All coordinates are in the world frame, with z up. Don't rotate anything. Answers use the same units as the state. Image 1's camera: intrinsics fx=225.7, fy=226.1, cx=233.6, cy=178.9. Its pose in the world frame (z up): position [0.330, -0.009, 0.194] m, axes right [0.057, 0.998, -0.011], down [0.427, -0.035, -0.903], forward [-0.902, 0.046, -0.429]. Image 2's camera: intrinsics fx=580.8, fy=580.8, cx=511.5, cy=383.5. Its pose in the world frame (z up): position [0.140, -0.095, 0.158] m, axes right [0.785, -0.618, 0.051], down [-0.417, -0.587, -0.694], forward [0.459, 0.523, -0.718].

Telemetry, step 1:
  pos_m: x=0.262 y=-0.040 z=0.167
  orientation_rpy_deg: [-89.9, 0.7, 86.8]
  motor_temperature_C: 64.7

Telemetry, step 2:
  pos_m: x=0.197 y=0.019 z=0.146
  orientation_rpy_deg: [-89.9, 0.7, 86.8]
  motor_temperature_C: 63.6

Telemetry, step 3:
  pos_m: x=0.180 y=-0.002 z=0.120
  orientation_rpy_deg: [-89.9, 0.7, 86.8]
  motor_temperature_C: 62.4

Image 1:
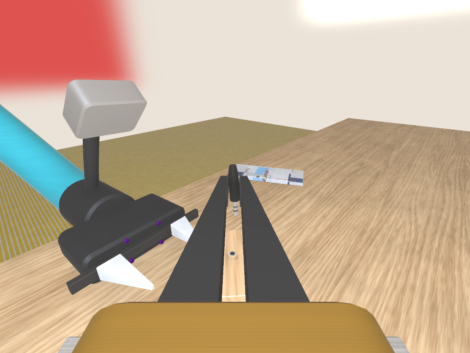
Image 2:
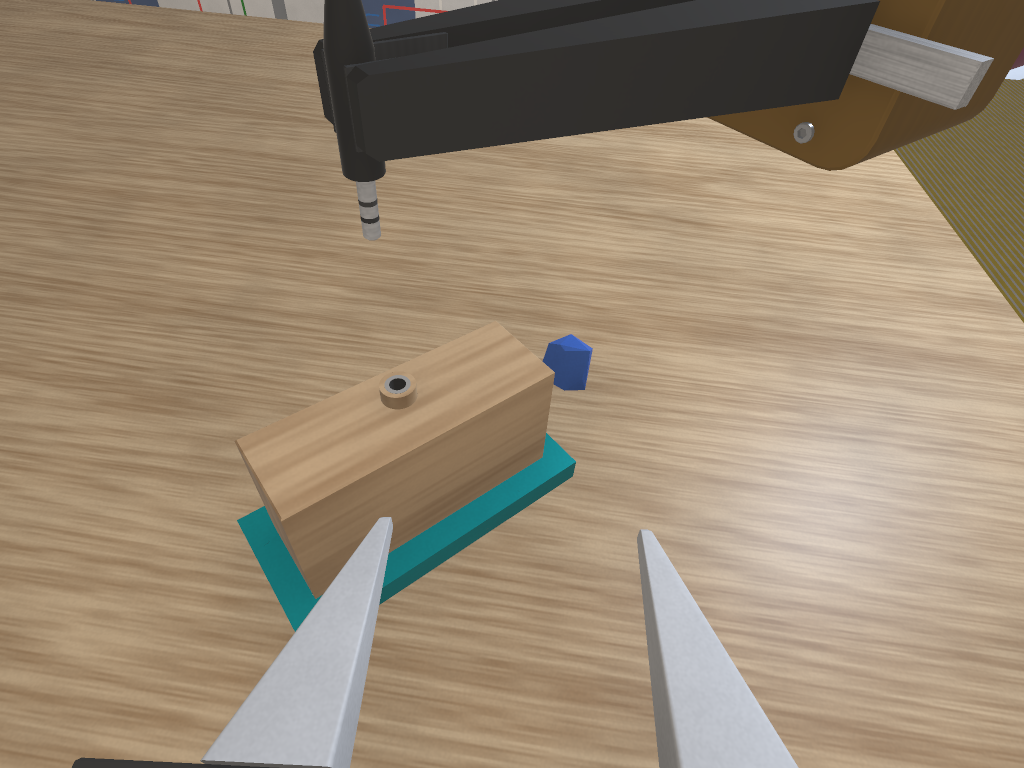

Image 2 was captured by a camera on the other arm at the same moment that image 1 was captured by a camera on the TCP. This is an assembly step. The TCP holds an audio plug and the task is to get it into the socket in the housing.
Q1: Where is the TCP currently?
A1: x=0.180 y=-0.002 z=0.120
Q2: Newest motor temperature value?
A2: 62.4 C
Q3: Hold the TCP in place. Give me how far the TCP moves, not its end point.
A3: x=0.000 y=0.000 z=0.000
